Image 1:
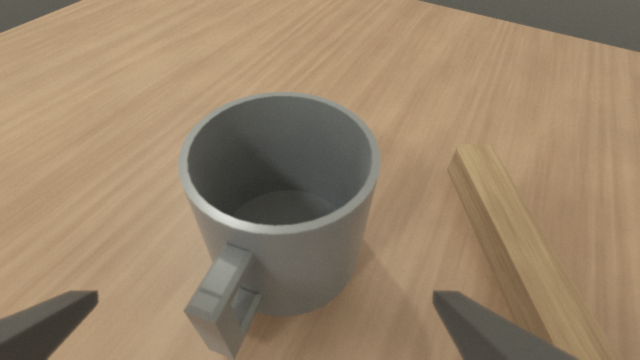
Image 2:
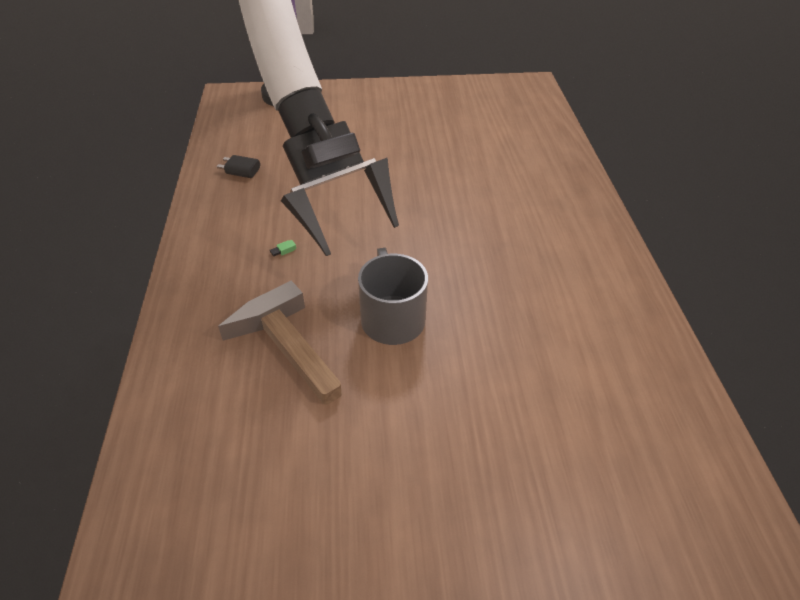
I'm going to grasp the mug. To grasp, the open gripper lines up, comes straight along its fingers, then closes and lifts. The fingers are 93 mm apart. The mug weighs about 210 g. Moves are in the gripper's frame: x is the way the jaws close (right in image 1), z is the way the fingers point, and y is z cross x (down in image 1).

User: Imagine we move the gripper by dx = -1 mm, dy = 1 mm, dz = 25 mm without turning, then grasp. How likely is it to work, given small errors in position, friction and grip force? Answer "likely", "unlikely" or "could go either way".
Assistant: unlikely

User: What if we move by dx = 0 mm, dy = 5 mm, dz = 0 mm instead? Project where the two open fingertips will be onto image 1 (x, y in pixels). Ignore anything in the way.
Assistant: (99, 314) and (431, 314)
